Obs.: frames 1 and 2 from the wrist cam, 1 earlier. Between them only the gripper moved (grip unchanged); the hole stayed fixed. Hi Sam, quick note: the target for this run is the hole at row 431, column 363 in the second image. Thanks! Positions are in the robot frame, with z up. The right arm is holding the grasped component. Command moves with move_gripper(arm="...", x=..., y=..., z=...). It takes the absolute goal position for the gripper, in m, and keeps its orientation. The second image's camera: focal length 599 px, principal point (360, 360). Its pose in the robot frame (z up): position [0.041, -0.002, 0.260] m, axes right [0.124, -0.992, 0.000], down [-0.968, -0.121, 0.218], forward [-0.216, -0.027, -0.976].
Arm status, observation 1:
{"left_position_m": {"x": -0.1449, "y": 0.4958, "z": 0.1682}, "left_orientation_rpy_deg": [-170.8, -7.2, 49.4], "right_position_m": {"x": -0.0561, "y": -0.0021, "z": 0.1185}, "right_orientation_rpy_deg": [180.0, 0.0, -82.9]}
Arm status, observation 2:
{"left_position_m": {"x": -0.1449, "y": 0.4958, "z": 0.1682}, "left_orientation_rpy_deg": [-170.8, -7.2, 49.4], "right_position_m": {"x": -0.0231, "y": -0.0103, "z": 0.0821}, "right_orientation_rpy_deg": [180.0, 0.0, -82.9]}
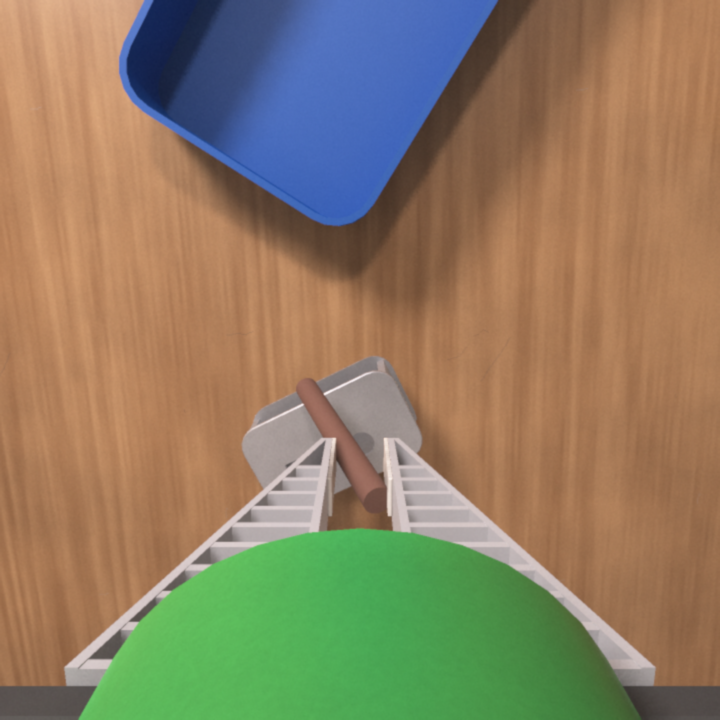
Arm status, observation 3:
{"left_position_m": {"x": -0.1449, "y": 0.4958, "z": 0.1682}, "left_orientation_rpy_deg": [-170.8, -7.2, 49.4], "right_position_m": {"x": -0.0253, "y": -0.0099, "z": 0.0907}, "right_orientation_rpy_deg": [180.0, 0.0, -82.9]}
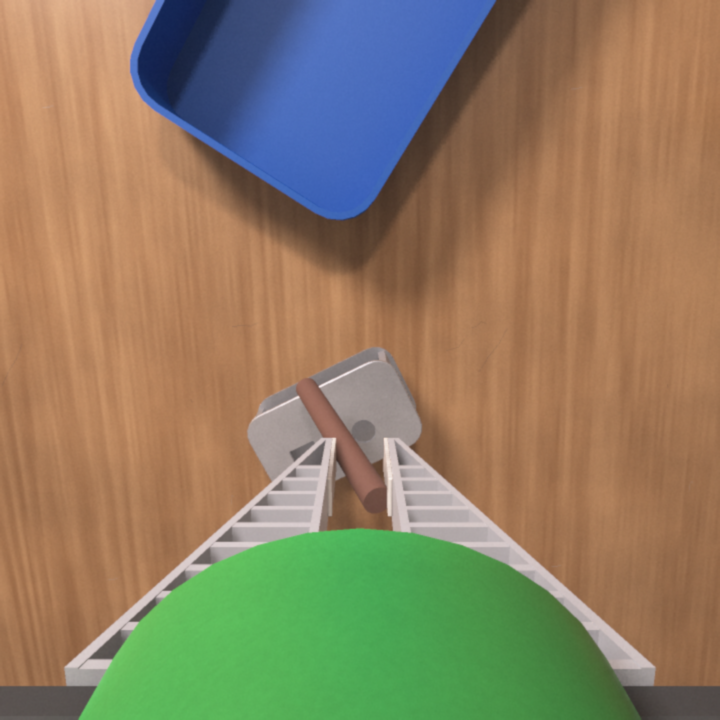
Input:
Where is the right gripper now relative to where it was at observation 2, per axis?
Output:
{"x": -0.0022, "y": 0.0004, "z": 0.0086}
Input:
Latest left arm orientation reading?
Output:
[-170.8, -7.2, 49.4]
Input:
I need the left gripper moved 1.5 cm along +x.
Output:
move_gripper(arm="left", x=-0.1299, y=0.4958, z=0.1682)
